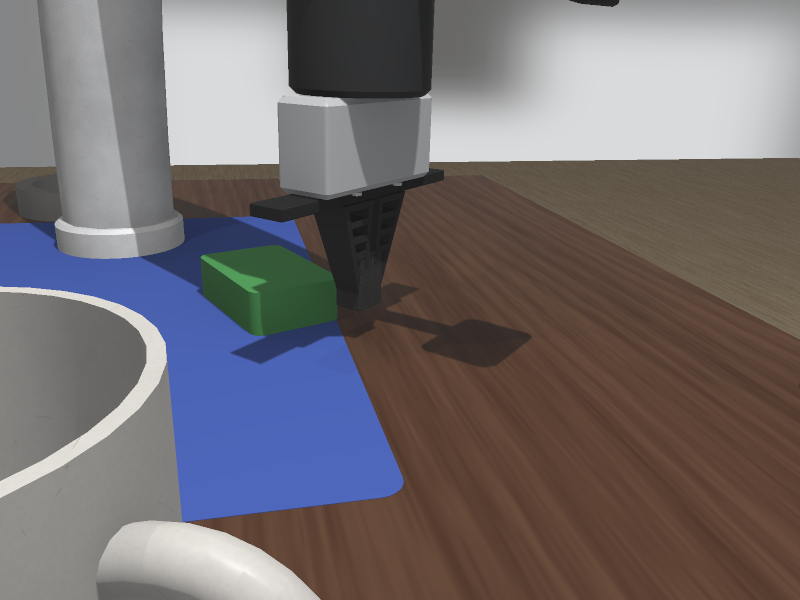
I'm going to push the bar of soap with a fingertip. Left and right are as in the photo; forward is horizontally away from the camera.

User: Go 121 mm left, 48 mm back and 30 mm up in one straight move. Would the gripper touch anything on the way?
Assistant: No
